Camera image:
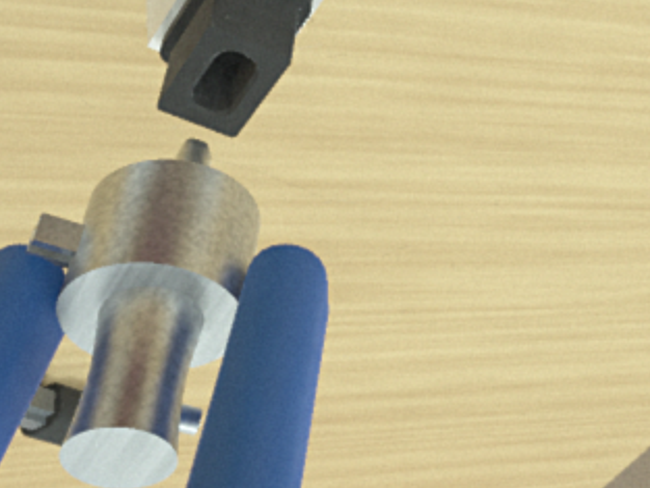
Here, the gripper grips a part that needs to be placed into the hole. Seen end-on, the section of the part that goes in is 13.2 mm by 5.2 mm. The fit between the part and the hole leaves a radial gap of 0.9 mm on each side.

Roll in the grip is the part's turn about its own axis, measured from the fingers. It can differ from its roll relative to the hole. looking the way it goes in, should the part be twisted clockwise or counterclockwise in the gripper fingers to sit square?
counterclockwise
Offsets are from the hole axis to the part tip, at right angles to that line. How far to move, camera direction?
8.1 mm toward the camera.
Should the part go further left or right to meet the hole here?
right
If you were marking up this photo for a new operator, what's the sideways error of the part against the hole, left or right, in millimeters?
Left, 2.8 mm
